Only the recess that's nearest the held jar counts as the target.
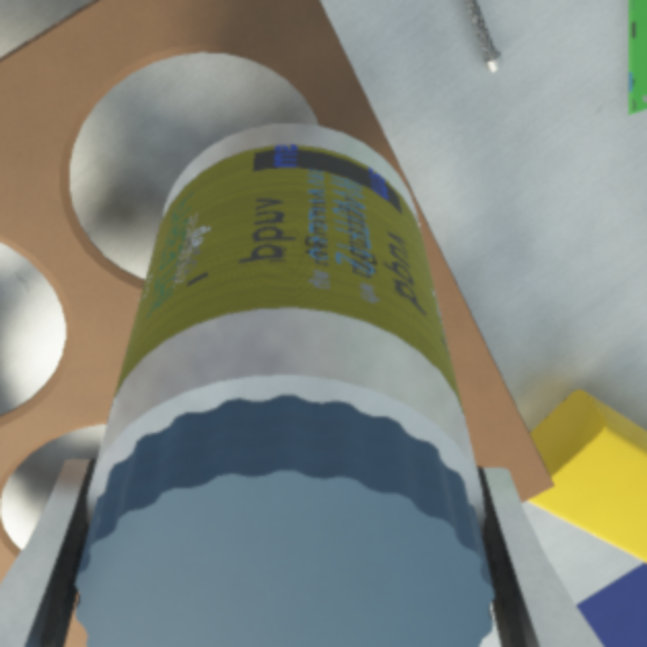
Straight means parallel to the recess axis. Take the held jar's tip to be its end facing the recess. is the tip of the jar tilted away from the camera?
yes
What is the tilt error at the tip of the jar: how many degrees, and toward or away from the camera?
5° away from the camera
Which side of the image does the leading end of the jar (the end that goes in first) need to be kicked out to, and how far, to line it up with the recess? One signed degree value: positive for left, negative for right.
13°
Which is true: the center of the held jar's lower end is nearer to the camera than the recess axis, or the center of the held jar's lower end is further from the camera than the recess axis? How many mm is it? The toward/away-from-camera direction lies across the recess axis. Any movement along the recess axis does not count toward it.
Further, 10 mm
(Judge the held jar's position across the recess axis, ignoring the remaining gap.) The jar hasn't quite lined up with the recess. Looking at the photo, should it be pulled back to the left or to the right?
It should be pulled back to the left.
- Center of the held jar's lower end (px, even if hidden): (289, 238)
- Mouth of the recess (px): (202, 181)
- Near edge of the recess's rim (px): (151, 65)
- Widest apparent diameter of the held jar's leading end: 235 px
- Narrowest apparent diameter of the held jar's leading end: 203 px
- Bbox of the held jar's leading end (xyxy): [172, 129, 407, 333]
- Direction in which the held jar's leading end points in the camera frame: [0.03, -0.55, 0.84]
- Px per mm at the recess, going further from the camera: 4.2
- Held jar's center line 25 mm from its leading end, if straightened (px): (322, 307)
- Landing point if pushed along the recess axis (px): (269, 197)
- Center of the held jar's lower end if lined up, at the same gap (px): (216, 222)
